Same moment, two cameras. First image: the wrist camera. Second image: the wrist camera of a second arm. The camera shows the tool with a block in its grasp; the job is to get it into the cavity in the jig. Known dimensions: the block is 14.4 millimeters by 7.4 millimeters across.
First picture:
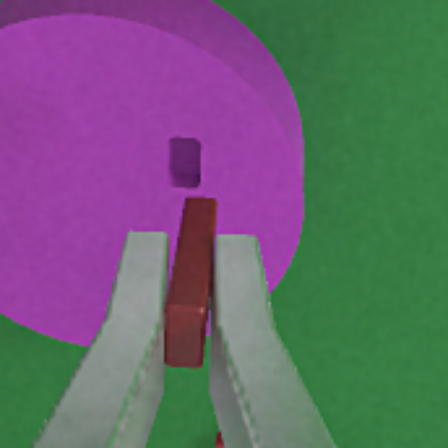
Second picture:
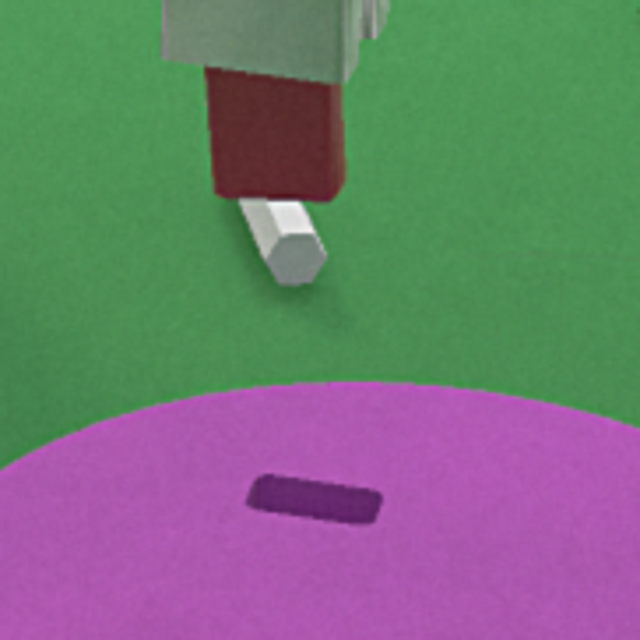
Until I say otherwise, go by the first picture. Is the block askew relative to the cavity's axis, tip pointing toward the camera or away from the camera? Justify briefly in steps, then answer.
If it were straight, the block would be seen about 37° from end-on
It's seen about 31° from end-on
Its rear end leans 37 - 31 = 6° toward the camera, so its tip points away from the camera
Answer: Away
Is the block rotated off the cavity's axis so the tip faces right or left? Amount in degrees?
0 deg
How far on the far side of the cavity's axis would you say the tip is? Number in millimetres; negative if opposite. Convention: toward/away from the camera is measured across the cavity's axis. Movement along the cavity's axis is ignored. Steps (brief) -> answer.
The first picture: tip at [200, 223], cavity at [184, 163]
The second picture: tip at [280, 190], cavity at [314, 499]
Let g be the gap along the axis, d the offset away from the first picture's camera, and s the offset to the right in the first picture
s ≈ 6.4 mm
In the first picture it looks 12.4 mm out along the axis: 0.55 g + 0.83 d - 0.02 s = 12.4
In the second picture it looks 34.5 mm out along the axis: 0.86 g - 0.15 d + 0.49 s = 34.5
Solving: g = 35.1 mm, d = -8.1 mm
Answer: -8.1
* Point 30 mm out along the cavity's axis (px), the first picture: [169, 233]
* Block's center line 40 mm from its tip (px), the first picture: [184, 334]
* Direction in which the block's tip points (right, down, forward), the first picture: [0.05, -0.38, 0.92]
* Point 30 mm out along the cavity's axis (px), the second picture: [328, 268]
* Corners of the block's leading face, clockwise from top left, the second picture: [230, 178], [341, 183], [331, 203], [218, 198]
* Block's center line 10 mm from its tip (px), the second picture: [275, 106]
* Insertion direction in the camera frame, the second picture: [-0.09, 0.86, 0.50]
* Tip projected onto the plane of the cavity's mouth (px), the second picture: [267, 460]
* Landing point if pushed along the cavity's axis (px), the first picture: [213, 141]
